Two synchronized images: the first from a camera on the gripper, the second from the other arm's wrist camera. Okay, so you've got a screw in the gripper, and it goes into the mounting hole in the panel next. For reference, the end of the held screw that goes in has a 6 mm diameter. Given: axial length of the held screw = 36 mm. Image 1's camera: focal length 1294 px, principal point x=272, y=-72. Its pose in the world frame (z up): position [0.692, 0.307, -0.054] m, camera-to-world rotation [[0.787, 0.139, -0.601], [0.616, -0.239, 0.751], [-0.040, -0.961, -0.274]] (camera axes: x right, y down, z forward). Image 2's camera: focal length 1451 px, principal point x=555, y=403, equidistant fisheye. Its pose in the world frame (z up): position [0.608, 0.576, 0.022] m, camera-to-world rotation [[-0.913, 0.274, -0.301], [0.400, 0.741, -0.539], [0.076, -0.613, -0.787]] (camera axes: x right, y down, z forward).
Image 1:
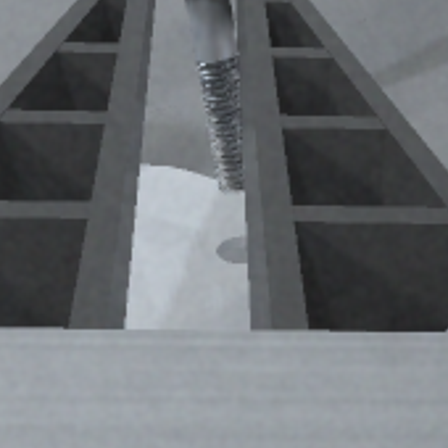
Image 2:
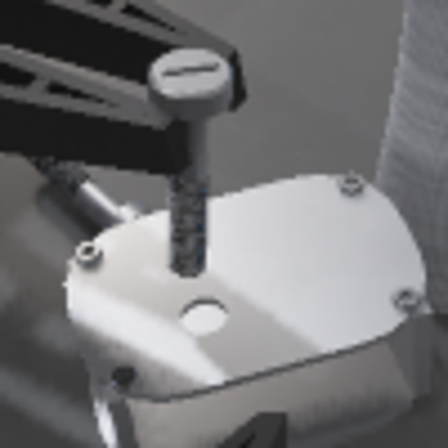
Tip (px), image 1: x=240, y=185
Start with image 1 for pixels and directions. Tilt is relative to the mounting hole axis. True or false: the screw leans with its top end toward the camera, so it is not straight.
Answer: False
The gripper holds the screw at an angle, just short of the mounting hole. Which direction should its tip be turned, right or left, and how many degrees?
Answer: Left, 7 degrees
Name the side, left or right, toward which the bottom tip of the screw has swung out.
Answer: right
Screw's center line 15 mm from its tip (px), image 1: x=221, y=80
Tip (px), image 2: x=187, y=265
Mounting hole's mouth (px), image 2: x=203, y=315
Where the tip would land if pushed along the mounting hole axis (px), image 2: x=195, y=312
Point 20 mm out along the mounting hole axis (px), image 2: x=188, y=223
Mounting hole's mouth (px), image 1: x=243, y=249
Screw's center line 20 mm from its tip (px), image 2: x=188, y=161
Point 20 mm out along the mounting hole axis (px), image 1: x=236, y=115
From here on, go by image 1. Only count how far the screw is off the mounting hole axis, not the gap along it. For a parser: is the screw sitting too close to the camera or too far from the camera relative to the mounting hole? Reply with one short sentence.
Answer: It is too close to the camera.
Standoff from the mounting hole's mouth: 10 mm
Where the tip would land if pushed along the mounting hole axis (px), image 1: x=243, y=255
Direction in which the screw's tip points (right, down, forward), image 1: [0.16, 0.96, 0.21]
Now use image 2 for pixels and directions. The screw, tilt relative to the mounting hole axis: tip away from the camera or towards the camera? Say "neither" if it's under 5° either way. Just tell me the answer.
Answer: neither
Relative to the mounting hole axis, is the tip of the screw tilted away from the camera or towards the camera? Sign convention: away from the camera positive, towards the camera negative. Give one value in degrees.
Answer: -2
